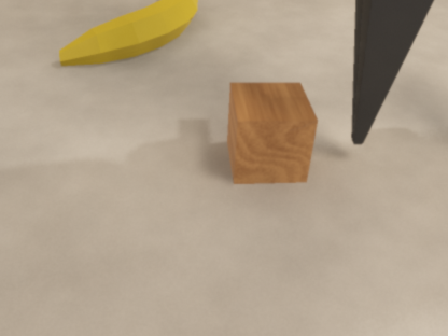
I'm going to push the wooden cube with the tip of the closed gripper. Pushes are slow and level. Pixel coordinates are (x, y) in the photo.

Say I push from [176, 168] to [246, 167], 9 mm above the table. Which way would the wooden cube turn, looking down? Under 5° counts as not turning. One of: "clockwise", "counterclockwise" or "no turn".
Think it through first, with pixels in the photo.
In the photo, it goes mostly right.
The center of mass is at [268, 131]. Projected to the push's height, it's at [266, 145].
The push's line passes below the center of mass.
Pushing right, below the center of mass, turns it counterclockwise.
Answer: counterclockwise
